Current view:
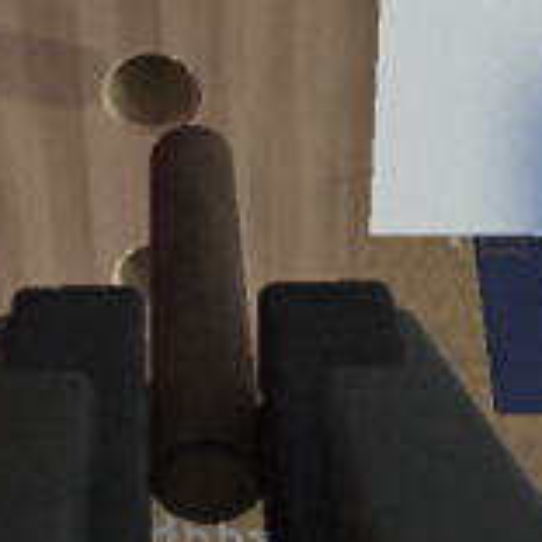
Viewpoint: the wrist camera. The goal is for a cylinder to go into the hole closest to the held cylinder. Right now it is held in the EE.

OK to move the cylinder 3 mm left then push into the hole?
Not yet. Swing the cylinder's rear end 2° left, pivoting on its tip. Then make that move, and guide it straight in.

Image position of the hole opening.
(151, 94)

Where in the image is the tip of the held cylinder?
(191, 155)

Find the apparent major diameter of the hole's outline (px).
87

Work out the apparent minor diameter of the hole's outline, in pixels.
72

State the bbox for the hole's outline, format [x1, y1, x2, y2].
[108, 57, 194, 129]

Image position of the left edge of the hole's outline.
(108, 91)

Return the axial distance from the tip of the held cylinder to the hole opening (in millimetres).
8

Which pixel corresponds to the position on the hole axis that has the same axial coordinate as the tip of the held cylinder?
(146, 153)

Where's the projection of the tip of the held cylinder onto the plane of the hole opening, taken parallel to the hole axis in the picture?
(192, 96)

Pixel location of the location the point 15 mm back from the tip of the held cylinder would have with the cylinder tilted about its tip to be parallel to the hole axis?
(187, 300)
